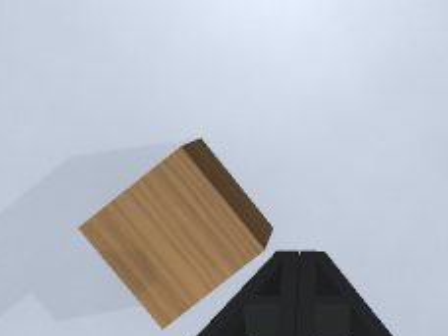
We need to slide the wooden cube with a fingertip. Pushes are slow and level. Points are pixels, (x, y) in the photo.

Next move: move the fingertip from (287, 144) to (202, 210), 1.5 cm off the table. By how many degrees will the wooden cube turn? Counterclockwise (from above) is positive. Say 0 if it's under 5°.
0
